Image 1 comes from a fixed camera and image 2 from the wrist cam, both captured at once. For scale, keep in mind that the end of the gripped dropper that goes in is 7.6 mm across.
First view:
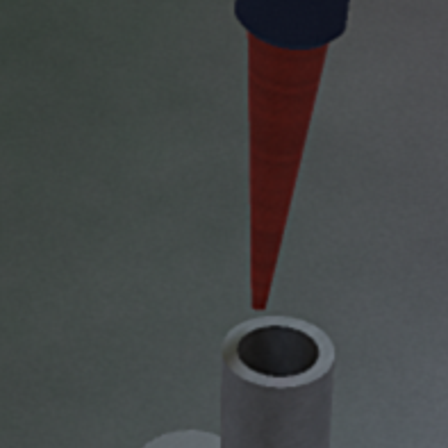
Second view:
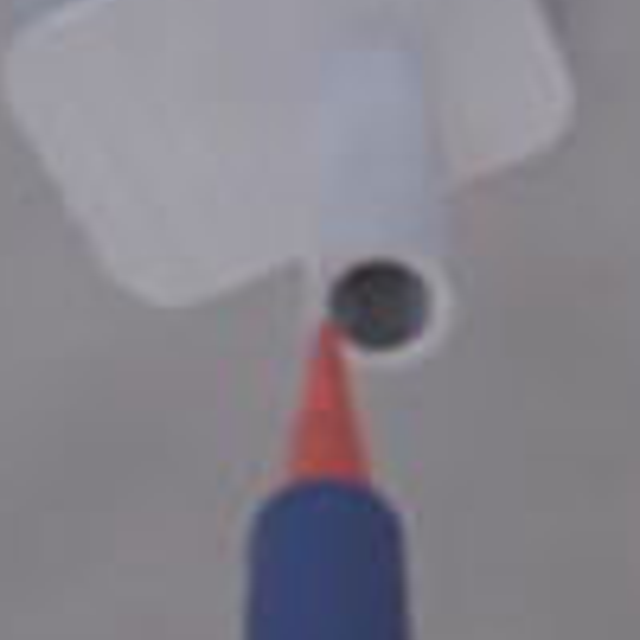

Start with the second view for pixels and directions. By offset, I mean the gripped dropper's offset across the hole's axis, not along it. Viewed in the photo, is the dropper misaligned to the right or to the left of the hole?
Left
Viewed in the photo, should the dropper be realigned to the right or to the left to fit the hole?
Right
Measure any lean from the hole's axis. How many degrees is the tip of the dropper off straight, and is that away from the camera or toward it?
5°, away from the camera
